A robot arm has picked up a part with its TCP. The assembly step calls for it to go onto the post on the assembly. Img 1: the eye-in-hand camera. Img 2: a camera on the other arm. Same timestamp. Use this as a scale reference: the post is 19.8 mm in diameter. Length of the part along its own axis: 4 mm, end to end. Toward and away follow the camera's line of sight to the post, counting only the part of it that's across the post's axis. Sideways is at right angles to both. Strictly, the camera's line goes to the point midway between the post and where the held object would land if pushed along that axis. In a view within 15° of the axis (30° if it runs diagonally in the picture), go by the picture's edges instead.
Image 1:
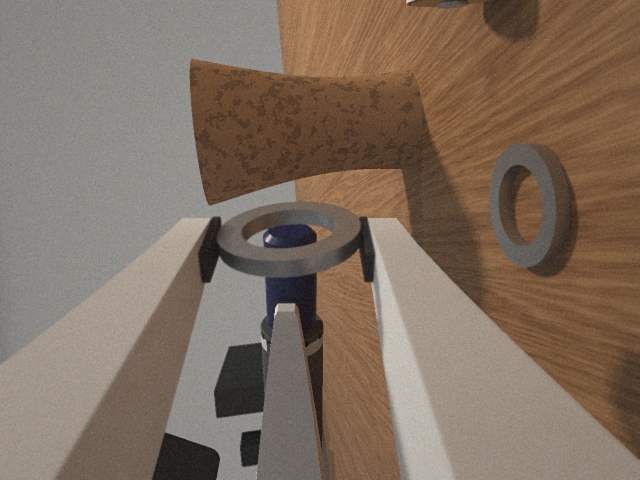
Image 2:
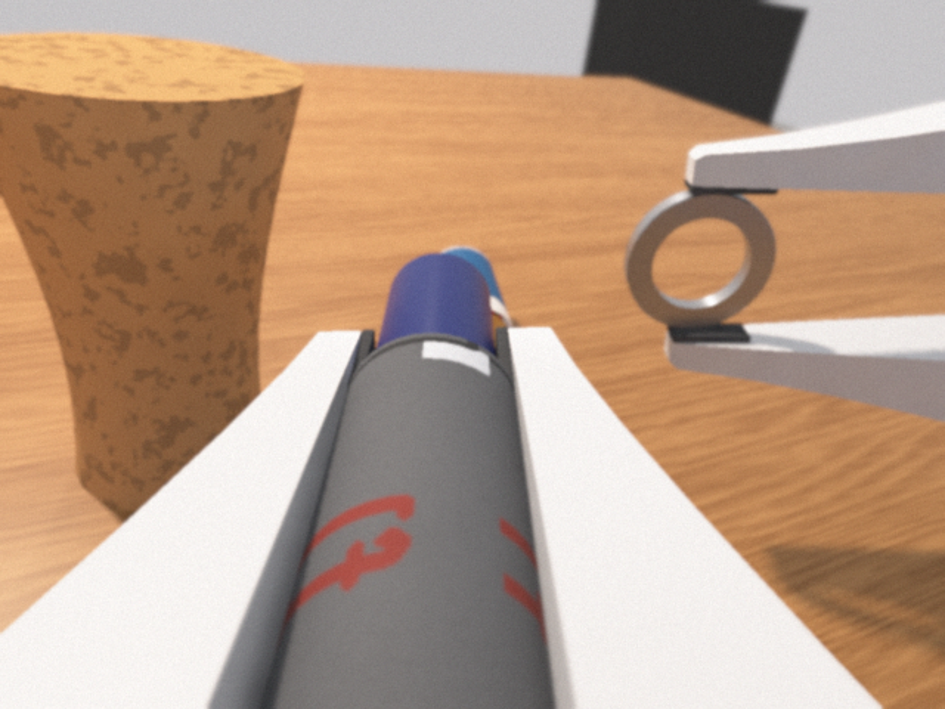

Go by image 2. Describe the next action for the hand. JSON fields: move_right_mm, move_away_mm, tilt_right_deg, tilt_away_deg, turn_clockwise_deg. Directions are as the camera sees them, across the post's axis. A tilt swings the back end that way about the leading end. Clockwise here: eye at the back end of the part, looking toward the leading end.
{"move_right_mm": -53.0, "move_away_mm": -25.3, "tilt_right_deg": -2, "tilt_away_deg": 4, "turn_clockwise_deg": 0}
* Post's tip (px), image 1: [289, 230]
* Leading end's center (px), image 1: [290, 242]
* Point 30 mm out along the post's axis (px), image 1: [288, 149]
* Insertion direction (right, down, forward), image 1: [-0.01, 0.91, 0.43]
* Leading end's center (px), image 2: [701, 265]
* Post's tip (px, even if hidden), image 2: [440, 297]
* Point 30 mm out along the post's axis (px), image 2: [443, 246]
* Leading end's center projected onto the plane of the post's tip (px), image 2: [735, 306]
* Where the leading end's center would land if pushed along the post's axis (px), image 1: [292, 323]
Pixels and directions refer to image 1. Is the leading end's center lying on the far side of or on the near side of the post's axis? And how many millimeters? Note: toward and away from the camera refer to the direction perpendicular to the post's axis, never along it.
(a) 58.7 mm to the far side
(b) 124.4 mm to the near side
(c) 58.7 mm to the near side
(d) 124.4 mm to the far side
c
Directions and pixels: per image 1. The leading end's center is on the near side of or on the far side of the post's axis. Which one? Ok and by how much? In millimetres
Near side, 58.7 mm
